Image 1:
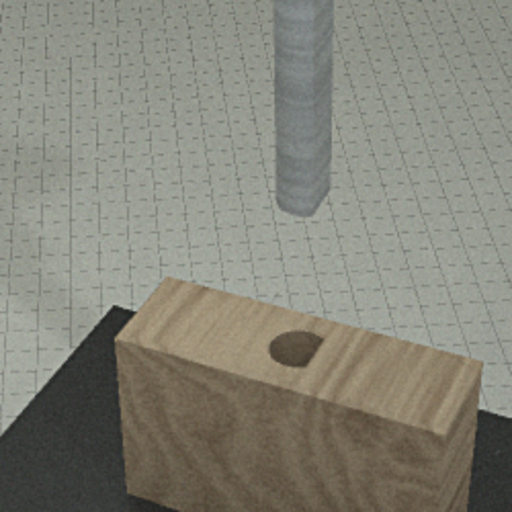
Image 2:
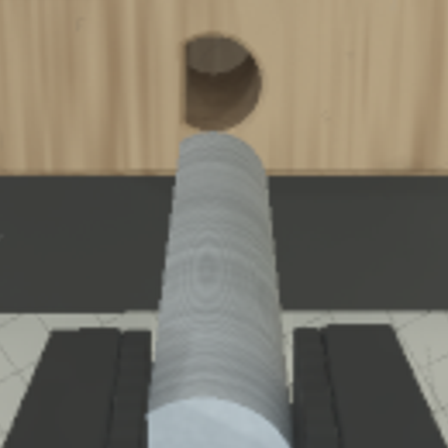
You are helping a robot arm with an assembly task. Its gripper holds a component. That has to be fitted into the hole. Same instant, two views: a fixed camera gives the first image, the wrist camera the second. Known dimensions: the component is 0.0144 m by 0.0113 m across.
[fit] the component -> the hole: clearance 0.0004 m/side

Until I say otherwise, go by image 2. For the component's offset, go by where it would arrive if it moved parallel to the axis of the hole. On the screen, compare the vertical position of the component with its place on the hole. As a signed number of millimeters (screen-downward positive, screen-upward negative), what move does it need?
-2.9 mm
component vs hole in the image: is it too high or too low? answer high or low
low
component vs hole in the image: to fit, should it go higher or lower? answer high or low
high
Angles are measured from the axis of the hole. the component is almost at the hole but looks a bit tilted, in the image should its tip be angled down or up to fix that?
its tip should be angled up.
